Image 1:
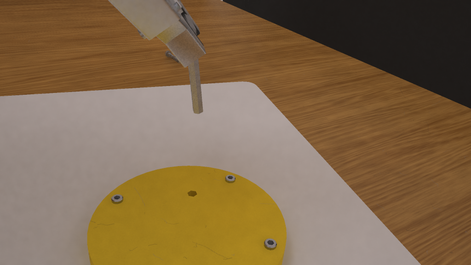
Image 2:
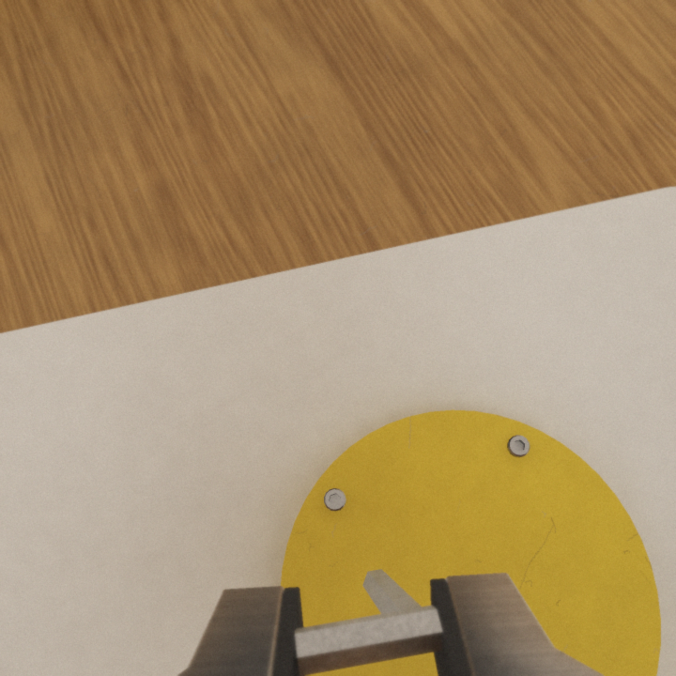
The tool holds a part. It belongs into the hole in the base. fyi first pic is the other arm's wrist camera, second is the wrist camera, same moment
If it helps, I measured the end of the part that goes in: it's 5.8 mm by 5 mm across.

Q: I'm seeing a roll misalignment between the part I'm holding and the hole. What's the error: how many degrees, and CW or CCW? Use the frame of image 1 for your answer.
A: 7° CW
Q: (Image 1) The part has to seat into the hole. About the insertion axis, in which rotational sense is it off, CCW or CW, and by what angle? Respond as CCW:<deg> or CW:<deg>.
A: CW:7
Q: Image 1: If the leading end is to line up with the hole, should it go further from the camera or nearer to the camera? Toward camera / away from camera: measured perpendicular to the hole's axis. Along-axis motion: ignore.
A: Nearer
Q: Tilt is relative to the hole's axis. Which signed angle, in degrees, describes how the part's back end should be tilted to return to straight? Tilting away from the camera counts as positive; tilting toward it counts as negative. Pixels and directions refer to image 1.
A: +6°
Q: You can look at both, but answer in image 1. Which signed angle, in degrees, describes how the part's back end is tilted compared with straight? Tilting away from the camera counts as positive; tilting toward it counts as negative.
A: -6°
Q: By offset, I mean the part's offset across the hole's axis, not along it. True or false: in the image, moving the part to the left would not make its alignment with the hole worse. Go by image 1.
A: True
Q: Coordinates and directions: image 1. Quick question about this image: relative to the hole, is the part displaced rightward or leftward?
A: It's displaced rightward.
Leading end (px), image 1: x=198, y=111
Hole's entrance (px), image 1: x=192, y=193
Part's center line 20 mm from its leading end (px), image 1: x=194, y=78
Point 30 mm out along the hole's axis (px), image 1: x=193, y=151
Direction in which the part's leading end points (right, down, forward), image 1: [0.03, 0.81, 0.59]
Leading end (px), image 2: x=376, y=582
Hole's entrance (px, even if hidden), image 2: x=381, y=587
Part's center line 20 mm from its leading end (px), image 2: x=390, y=599
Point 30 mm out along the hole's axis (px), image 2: x=384, y=590
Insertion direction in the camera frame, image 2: [0.04, 0.36, 0.93]
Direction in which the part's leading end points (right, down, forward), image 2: [-0.06, 0.25, 0.97]
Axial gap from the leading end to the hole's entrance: 54.3 mm
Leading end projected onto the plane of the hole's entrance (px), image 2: x=372, y=579
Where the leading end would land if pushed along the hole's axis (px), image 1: x=195, y=191
